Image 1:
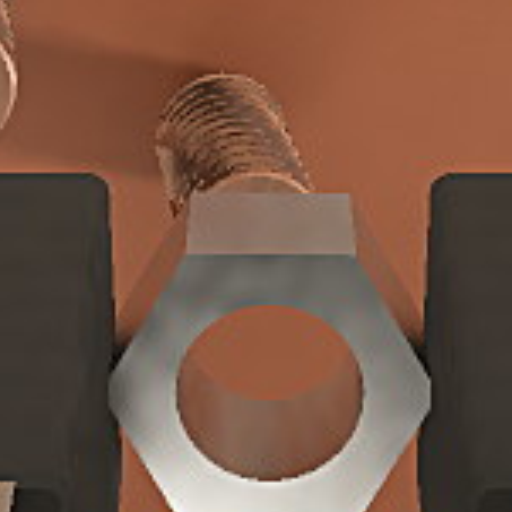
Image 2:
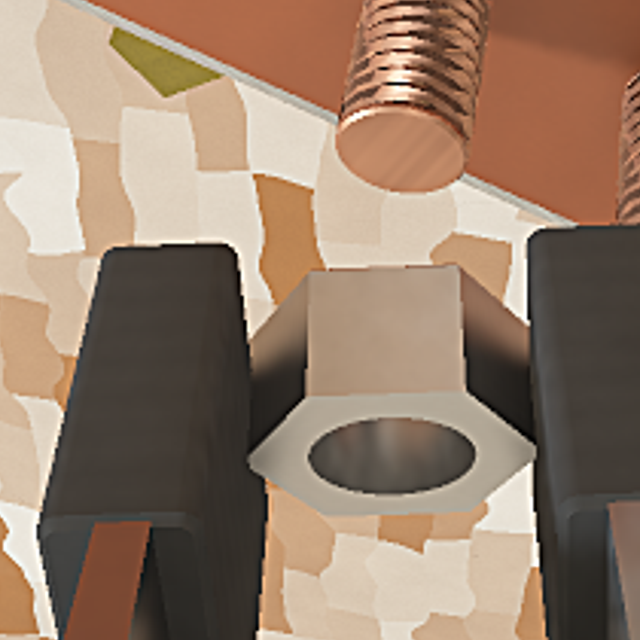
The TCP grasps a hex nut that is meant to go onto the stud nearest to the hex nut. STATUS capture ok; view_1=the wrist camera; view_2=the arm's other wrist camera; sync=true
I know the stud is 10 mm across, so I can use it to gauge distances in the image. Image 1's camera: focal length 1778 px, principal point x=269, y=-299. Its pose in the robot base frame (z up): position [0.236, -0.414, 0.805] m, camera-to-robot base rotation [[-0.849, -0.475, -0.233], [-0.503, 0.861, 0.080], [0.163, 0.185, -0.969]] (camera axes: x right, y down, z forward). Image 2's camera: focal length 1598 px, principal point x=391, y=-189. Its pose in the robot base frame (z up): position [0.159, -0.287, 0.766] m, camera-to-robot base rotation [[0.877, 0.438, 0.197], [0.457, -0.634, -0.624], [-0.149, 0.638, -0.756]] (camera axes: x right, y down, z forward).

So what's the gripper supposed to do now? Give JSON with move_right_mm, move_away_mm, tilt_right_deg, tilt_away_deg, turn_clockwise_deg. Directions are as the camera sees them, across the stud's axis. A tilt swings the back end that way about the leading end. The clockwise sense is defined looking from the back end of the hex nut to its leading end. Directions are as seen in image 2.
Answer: {"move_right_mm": -1.4, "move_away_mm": -1.5, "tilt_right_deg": -10, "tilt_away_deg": -2, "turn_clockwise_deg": 0}
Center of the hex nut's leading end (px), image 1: x=269, y=319
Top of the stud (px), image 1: x=254, y=239
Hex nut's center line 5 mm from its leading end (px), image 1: x=269, y=361
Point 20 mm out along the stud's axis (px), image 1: x=309, y=411
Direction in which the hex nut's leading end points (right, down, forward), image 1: [0.00, -0.14, 0.99]
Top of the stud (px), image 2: x=400, y=154
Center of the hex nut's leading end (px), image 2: x=390, y=330
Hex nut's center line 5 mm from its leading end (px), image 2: x=391, y=403
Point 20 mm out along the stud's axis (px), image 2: x=353, y=414
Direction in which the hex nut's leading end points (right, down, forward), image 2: [-0.02, -0.68, 0.74]
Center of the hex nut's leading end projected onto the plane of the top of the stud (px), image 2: x=417, y=170
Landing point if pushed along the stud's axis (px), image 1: x=238, y=217
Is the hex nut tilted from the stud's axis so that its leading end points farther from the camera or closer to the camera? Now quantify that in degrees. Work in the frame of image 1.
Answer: Farther, 6°
